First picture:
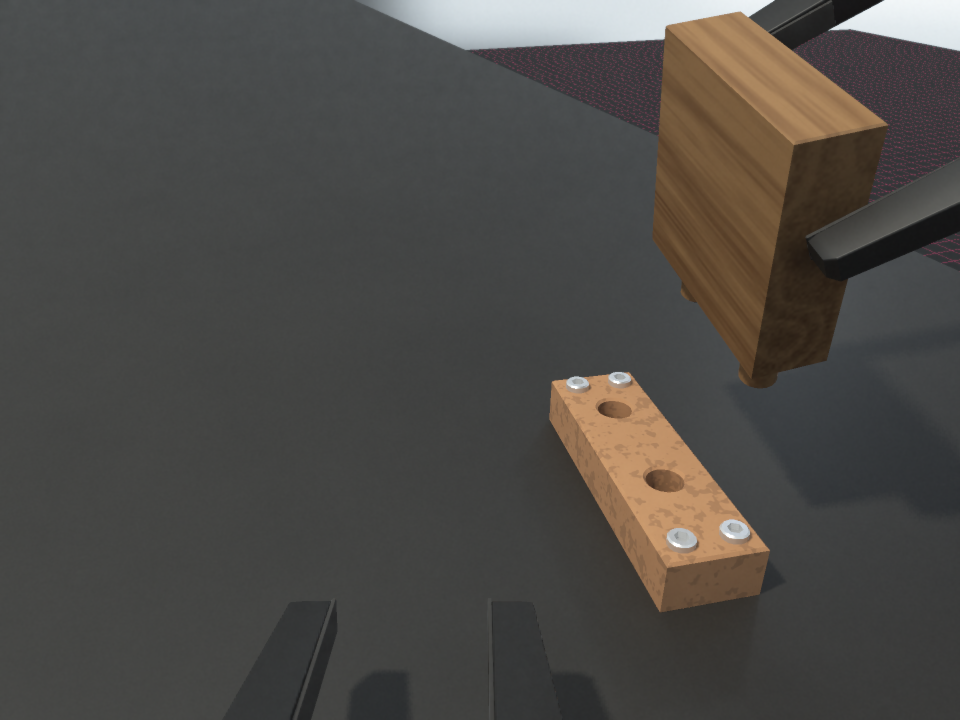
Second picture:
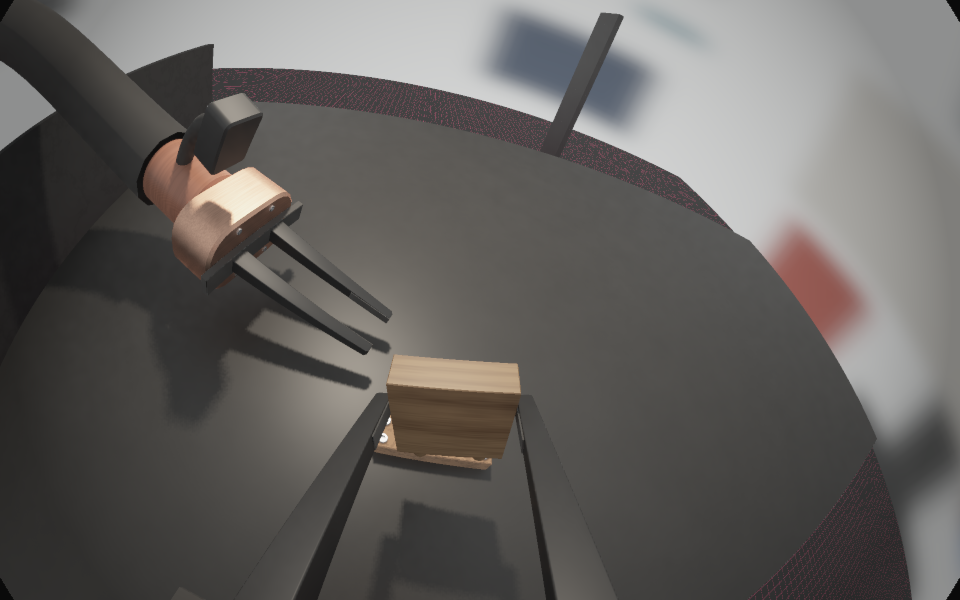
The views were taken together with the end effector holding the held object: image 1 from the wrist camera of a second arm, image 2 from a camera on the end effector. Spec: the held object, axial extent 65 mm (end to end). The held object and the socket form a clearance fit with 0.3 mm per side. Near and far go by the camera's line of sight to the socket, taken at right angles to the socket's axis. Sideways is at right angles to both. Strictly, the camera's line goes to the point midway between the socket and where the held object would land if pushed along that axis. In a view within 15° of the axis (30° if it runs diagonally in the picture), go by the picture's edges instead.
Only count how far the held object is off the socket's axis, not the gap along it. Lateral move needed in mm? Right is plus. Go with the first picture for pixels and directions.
-16.4 mm
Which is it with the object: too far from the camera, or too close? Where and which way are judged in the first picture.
Too far from the camera, 8.3 mm.
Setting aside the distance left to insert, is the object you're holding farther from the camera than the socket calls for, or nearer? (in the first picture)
Farther
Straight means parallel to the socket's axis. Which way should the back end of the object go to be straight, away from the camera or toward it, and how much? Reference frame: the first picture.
Away from the camera, 15 degrees.
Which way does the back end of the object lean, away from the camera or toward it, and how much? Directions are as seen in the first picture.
Toward the camera, 15 degrees.
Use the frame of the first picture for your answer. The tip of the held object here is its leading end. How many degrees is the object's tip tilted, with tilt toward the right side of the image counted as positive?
2°
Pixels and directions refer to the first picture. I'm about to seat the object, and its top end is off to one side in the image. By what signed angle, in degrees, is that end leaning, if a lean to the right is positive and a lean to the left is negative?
-2°
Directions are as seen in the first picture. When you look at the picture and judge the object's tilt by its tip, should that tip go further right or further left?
The tip should go further left.
